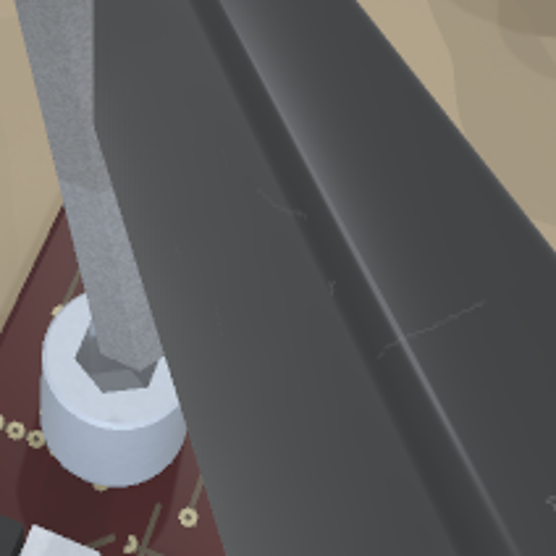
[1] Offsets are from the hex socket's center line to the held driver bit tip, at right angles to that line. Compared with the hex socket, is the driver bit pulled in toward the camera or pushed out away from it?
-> Pulled in
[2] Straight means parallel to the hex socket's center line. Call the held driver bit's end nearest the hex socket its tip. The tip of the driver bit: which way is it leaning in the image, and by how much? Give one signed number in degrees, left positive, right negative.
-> -10.6°
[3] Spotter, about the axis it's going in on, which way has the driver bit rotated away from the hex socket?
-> Counterclockwise
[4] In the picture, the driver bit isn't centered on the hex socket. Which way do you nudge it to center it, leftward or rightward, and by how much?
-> Leftward, 2 mm
